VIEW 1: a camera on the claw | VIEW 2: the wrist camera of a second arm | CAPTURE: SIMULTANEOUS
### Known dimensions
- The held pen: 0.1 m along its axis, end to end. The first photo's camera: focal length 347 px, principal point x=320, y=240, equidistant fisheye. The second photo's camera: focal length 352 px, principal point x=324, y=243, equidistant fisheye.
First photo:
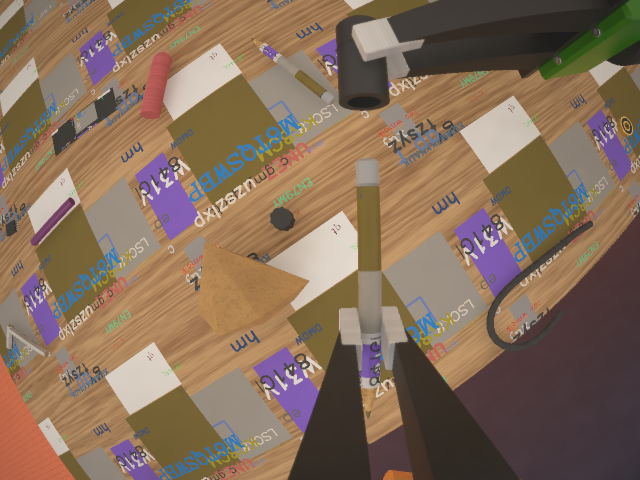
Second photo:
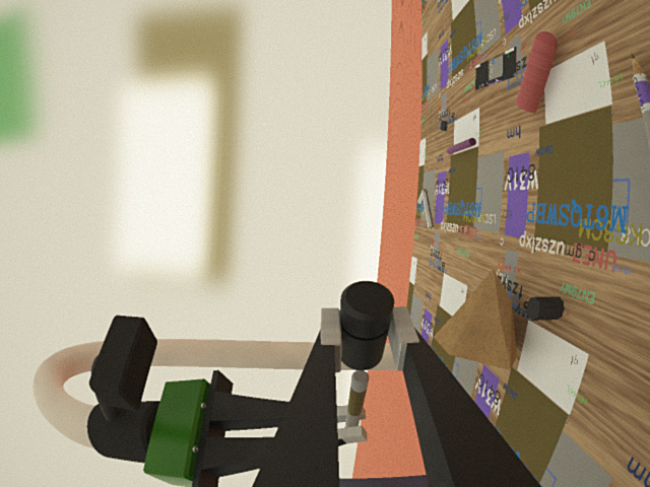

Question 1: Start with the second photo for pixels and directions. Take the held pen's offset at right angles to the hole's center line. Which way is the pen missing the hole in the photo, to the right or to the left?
It's missing it to the right.
